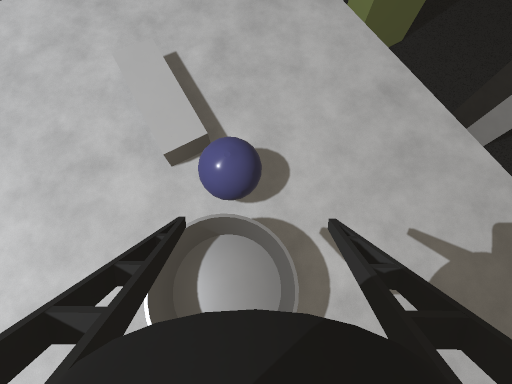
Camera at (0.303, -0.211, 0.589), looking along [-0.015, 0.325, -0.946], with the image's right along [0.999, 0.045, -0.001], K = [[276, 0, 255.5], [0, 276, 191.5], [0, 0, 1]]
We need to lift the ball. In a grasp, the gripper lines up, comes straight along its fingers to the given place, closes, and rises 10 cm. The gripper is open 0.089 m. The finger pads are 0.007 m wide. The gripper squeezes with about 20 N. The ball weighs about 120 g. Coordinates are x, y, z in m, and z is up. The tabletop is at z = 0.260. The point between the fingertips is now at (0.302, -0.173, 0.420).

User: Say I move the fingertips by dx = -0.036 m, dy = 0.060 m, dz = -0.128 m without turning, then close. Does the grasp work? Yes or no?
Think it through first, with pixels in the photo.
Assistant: Open fingertips: (187, 193) and (266, 194)
Their height above the table: 0.031 m
Way in: clear.
The fingers overlap it by 0.015 m from their tips.
They meet a corner or a slope.
That's too steep for friction to hold.
Answer: No

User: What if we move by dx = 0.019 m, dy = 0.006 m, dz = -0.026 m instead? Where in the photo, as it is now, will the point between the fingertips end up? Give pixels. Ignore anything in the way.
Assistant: (283, 223)

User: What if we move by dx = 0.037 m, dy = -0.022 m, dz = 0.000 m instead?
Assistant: (317, 261)

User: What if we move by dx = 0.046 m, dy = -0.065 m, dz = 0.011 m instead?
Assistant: (342, 346)

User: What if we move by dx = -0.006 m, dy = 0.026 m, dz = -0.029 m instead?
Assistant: (249, 196)
